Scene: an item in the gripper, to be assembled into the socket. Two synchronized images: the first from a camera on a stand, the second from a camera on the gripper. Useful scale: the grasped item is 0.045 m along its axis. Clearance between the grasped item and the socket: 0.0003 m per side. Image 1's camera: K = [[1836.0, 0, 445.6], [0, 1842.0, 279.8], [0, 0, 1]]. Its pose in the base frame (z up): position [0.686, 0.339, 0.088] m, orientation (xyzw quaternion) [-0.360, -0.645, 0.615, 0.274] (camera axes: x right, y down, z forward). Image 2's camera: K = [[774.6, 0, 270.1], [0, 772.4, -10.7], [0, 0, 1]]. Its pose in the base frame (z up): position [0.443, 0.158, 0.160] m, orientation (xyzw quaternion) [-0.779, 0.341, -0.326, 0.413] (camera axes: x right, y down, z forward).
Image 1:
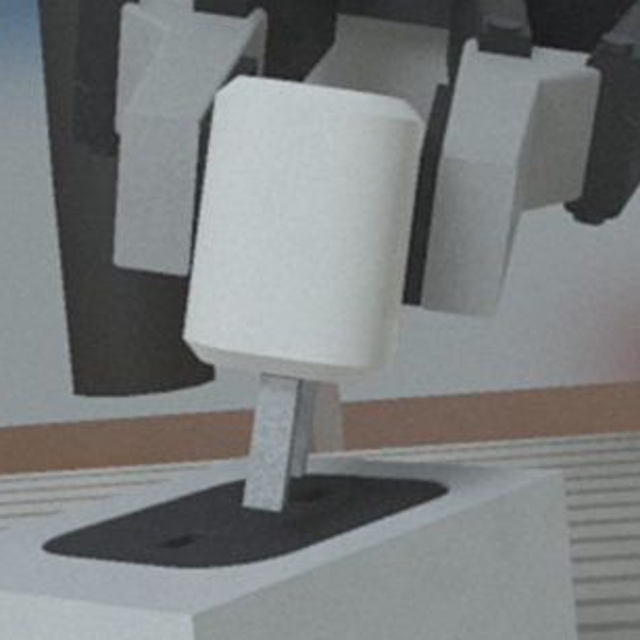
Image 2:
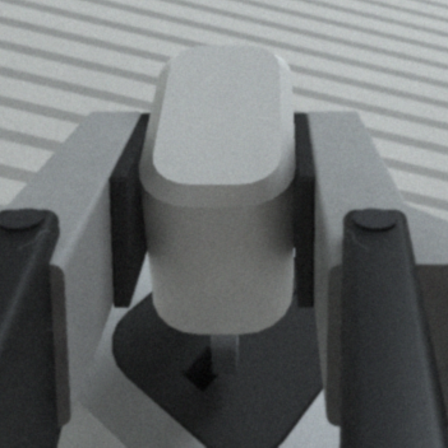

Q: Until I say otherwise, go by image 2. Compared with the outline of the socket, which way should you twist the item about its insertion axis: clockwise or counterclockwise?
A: Twist it clockwise.
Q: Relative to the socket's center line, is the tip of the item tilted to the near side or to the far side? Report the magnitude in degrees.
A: 5 deg to the far side
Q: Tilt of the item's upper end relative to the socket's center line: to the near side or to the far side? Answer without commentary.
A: near side
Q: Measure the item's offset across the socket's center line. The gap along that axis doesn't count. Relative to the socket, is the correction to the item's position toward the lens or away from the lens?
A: Toward the lens
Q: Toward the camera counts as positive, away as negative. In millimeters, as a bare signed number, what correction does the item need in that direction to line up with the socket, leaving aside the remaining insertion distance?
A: 1.7
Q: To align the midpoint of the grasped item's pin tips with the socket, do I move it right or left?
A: right
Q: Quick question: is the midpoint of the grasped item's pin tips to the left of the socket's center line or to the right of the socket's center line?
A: left
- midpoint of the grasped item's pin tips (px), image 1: x=276, y=490
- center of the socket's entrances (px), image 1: x=252, y=515
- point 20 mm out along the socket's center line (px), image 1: x=234, y=342
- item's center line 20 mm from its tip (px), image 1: x=300, y=315
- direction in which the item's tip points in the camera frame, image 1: [-0.14, 0.99, 0.06]
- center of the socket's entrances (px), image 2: x=243, y=329
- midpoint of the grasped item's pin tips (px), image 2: x=229, y=303
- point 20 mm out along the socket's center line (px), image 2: x=268, y=250
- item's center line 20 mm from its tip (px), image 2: x=225, y=224
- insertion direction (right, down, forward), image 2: [-0.23, 0.87, 0.45]
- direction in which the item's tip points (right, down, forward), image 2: [0.00, 0.87, 0.49]
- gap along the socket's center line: 3.1 mm
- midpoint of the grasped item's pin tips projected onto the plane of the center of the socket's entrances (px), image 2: x=225, y=315
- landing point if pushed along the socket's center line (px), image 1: x=278, y=517
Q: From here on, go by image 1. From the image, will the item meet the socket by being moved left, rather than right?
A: Yes
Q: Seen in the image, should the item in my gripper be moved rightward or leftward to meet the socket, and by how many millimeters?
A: Leftward, 3.0 mm
